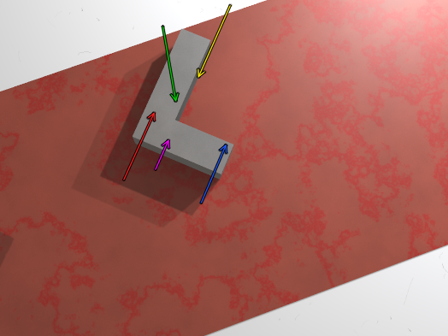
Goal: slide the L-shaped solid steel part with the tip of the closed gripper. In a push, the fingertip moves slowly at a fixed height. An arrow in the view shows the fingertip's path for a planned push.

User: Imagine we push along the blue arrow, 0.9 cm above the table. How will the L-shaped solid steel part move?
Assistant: It slides, and turns counterclockwise by about 25° (seen from above).
